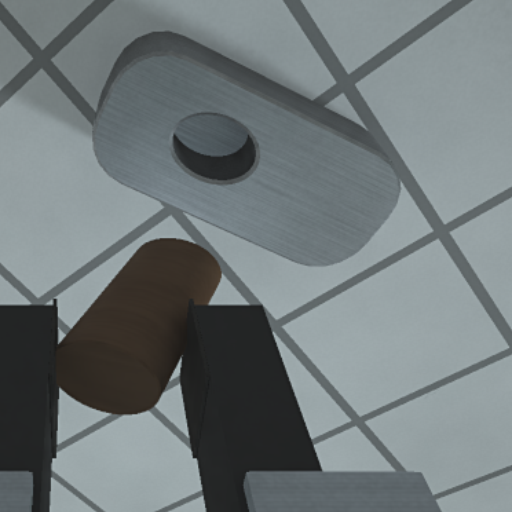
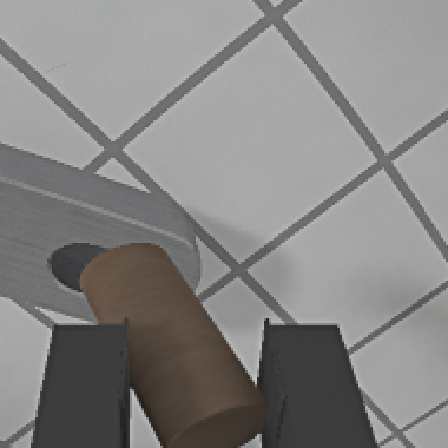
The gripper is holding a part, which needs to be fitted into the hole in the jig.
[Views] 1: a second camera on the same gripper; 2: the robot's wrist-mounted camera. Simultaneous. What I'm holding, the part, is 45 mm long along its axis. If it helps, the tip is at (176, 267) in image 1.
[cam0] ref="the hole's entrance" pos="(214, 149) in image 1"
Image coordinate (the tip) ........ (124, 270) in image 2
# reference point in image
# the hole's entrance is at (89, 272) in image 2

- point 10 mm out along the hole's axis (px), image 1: (218, 167)
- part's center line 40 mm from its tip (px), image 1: (113, 362)
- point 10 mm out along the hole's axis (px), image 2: (89, 295)
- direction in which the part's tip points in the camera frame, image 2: [-0.38, -0.66, 0.64]
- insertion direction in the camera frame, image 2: [-0.08, -0.64, 0.77]
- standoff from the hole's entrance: 25.3 mm
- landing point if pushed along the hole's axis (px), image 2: (119, 211)
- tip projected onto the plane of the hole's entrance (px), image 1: (173, 213)

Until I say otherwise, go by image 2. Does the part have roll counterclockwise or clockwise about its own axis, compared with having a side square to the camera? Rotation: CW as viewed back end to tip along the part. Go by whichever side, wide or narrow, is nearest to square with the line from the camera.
clockwise

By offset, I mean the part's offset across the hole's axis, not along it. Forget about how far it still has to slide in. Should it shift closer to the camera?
No

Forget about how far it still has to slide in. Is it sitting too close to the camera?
Yes

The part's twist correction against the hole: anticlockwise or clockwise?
The twist correction is clockwise.

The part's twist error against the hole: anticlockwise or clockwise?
The twist error is anticlockwise.

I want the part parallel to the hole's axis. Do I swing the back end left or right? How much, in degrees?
left, 18.1°

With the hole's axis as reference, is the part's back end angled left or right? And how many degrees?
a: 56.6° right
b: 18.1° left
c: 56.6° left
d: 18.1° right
d

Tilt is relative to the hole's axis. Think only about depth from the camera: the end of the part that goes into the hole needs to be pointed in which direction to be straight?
Away from the camera

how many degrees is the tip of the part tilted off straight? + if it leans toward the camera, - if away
+5.8°
